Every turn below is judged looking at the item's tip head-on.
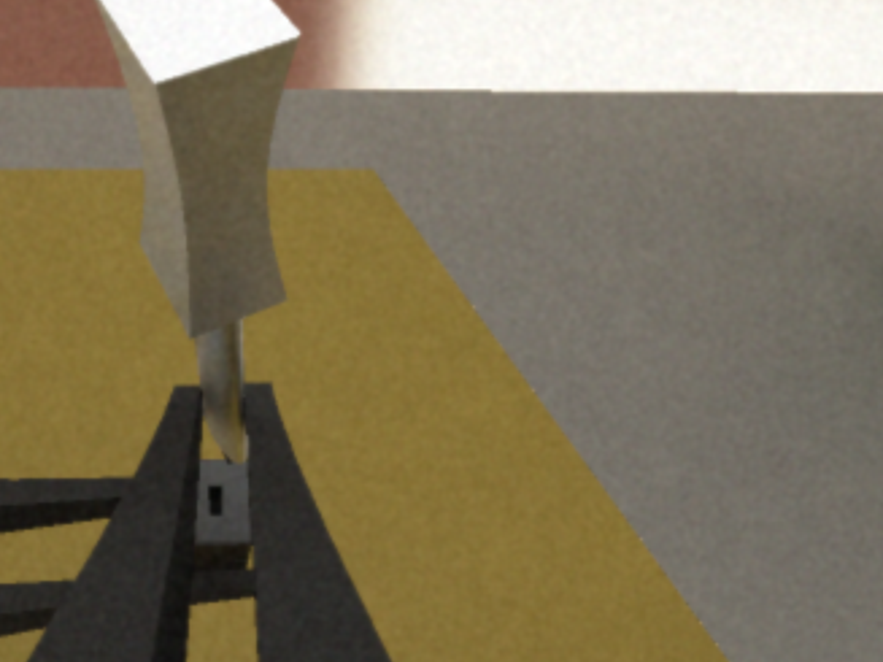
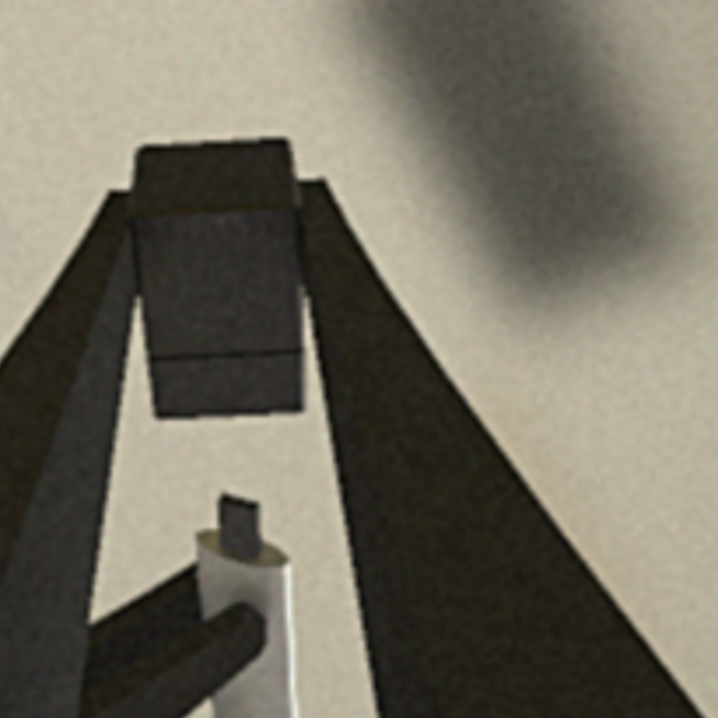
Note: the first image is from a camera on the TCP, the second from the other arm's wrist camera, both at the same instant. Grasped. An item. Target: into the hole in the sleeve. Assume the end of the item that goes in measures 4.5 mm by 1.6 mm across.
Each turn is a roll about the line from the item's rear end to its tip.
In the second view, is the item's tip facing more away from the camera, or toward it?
toward
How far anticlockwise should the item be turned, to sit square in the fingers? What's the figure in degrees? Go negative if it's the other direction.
23.3
